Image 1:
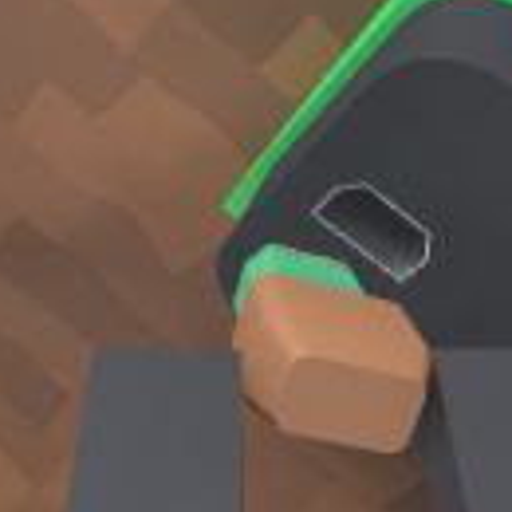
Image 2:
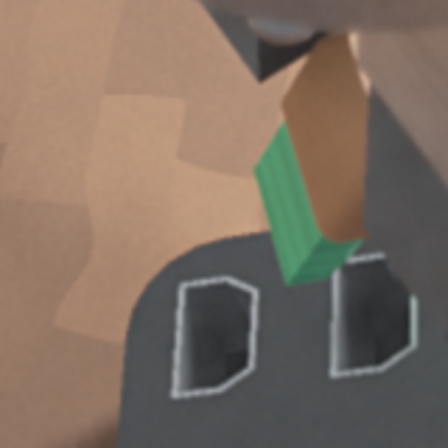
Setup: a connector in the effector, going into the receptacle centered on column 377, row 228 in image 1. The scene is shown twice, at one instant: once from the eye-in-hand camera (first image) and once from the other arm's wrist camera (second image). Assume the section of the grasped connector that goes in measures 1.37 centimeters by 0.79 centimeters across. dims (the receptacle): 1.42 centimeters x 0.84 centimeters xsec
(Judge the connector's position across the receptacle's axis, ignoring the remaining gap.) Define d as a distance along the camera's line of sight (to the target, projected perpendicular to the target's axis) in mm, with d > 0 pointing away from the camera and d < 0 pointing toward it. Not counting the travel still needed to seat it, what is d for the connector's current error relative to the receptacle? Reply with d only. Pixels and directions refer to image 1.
3.0
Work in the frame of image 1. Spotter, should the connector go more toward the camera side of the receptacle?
Yes
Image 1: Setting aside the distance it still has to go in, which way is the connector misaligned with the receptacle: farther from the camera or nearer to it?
Farther
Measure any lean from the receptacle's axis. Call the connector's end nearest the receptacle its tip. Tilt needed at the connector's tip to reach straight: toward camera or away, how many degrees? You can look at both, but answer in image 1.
Toward, 31°
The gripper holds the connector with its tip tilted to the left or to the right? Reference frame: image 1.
The tip is tilted to the left.
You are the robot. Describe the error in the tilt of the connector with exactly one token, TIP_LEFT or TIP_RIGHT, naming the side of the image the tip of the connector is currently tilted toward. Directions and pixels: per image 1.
TIP_LEFT
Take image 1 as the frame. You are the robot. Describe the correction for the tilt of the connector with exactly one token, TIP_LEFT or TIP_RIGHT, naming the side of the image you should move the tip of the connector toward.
TIP_RIGHT
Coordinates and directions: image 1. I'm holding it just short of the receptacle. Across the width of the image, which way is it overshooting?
To the left.
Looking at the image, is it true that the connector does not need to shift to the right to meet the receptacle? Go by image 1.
No
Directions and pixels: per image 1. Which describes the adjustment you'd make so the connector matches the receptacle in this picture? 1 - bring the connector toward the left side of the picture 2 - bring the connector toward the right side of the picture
2
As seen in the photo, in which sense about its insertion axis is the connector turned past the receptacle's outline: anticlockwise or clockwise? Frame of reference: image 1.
anticlockwise
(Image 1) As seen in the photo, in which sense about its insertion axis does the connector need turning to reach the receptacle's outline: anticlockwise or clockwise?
clockwise
